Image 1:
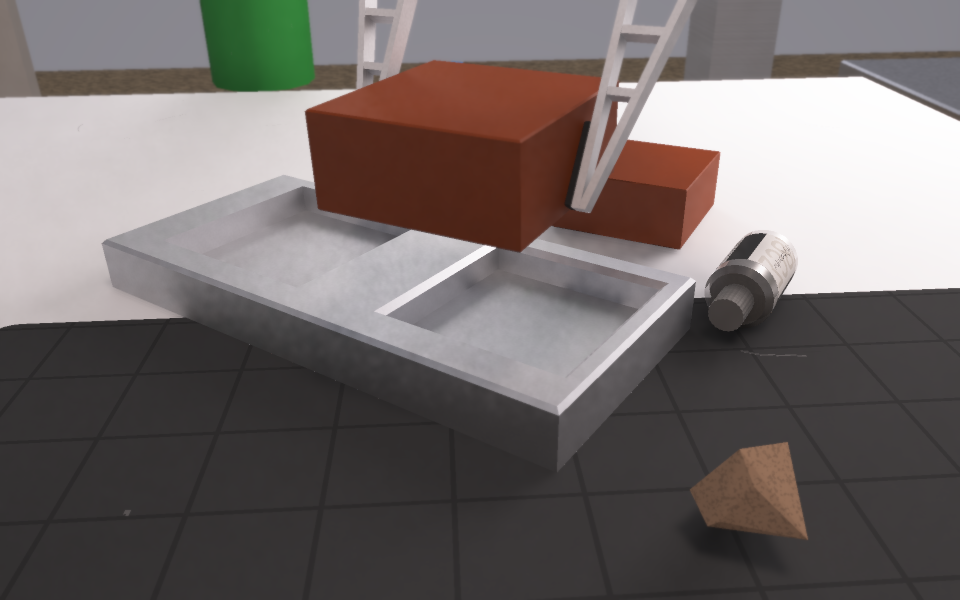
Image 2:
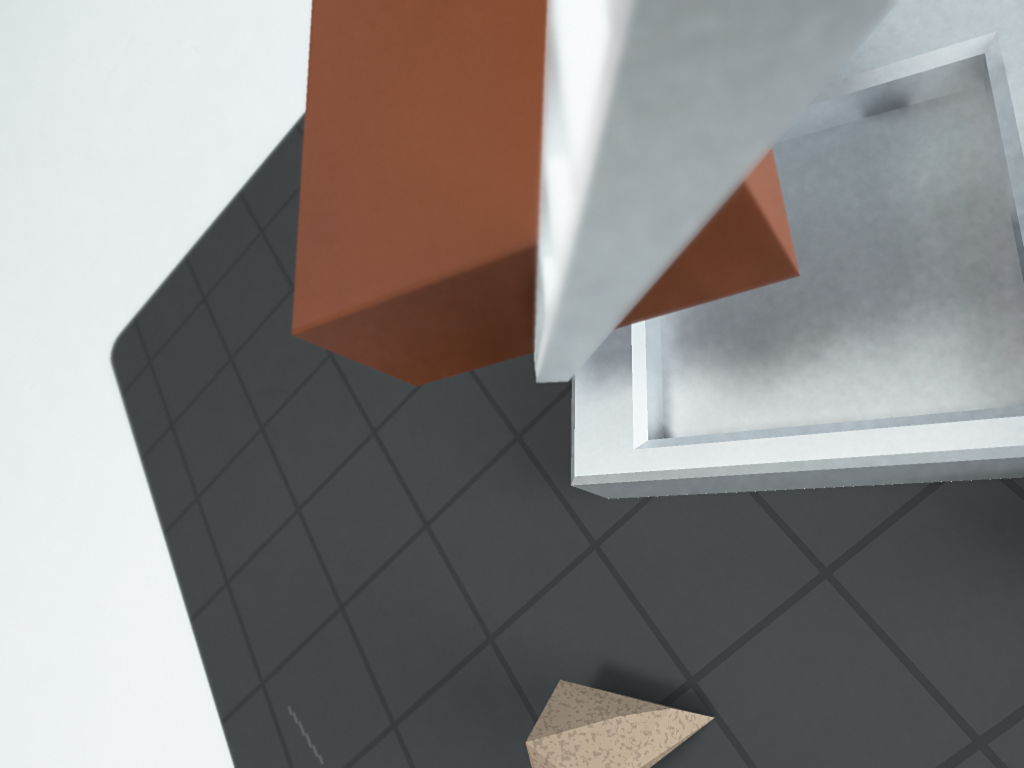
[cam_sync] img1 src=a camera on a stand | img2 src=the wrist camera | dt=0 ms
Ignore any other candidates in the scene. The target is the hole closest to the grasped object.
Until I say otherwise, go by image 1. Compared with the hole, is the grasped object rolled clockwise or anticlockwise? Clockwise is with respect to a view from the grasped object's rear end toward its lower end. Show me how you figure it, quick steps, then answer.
Across its lower end, its midline runs from (383, 174) to (572, 209)
Matched to the hole, that would run from (389, 171) to (567, 213)
So it's rolled about 6° anticlockwise
=> Anticlockwise

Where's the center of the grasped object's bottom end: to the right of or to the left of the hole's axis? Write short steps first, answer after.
Lower end at (472, 191), hole at (525, 296)
Gap along the axis ≈ 41.0 mm
Pushed straight in, it lands at (475, 331)
Its miss has a component of 50.4 px to the left
Scale that way ≈ 3.45 px/mm
Offset = 50.4 / 3.45 = 14.6 mm
=> Left

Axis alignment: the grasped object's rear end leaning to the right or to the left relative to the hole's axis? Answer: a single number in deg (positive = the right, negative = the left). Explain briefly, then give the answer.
Lower end at (472, 191)
20 mm back along its center line: (470, 113)
If it were straight, that would be at (471, 112)
The difference has a component of 1.0 px to the left
At about 4.12 px/mm, that's 1.0 / 4.12 = 0.2 mm
Its rear end leans asin(0.2 / 20) = 1° that way, so its lower end points to the right
=> -1

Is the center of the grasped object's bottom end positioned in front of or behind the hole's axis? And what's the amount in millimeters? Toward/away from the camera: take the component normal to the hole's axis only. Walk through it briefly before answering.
Image 1: lower end at (472, 191), hole at (525, 296)
Image 2: lower end at (566, 164), hole at (806, 250)
Let g be the gap along the axis, d the offset away from image 1's camera, and s the offset to the right in image 1
s ≈ -14.6 mm
In image 1 it looks 26.7 mm out along the axis: 0.89 g + 0.46 d + 0.02 s = 26.7
In image 2 it looks -24.1 mm across the axis (right is positive): 0.95 d + 0.31 s = -24.1
Solving: g = 41.0 mm, d = -20.6 mm
=> 20.6 mm in front

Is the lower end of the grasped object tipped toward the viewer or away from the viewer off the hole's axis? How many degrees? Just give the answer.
1° away
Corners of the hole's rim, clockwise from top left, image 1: (383, 310), (498, 241), (660, 284), (563, 372)
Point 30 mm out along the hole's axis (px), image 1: (527, 202)
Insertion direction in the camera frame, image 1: [0.01, 0.88, 0.47]
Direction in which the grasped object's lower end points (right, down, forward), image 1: [0.02, 0.87, 0.49]
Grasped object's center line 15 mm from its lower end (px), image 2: (510, 106)
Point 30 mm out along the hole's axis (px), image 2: (765, 160)
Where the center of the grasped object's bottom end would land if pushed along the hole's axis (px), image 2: (664, 276)

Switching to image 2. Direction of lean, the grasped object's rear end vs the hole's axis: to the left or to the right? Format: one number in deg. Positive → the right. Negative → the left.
-2
